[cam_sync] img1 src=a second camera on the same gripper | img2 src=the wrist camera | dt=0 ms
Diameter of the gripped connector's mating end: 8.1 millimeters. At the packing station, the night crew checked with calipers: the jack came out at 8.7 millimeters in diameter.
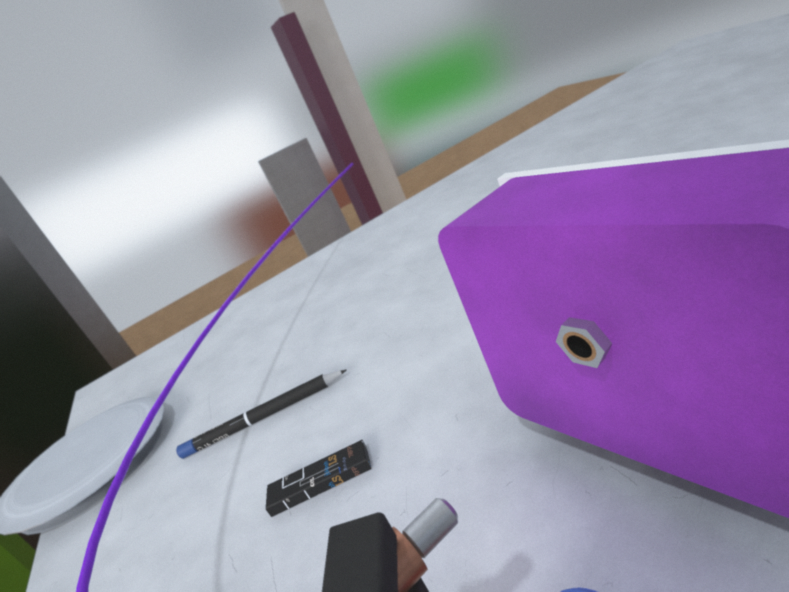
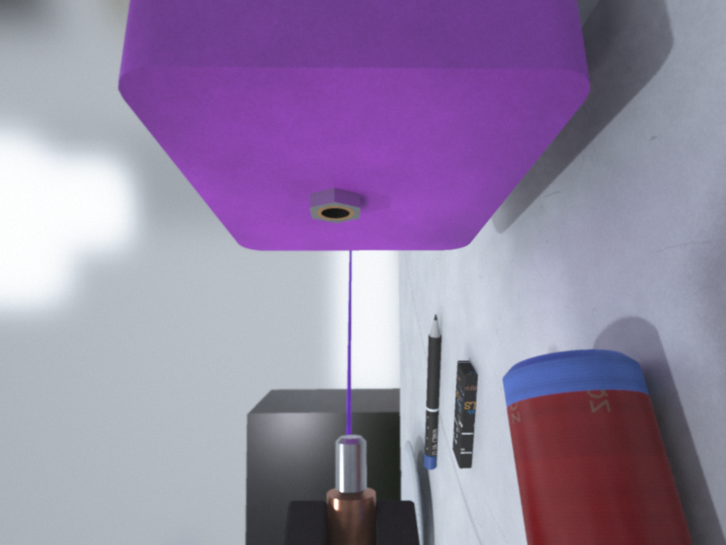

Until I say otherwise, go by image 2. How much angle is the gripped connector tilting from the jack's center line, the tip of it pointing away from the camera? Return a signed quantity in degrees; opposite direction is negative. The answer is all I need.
-4
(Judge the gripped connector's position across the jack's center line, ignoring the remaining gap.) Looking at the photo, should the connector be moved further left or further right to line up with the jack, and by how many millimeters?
Further left, 4 mm
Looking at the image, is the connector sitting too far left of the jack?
No
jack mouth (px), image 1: (579, 346)
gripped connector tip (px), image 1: (449, 507)
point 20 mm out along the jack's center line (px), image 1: (542, 387)
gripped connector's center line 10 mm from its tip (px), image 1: (421, 536)
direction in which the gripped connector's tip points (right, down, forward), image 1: [0.74, -0.54, 0.39]
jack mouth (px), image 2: (335, 213)
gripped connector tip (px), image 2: (350, 436)
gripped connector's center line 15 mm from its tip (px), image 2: (351, 497)
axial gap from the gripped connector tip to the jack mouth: 64 mm
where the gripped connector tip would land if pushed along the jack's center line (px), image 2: (350, 213)
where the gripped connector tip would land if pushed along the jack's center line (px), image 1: (582, 357)
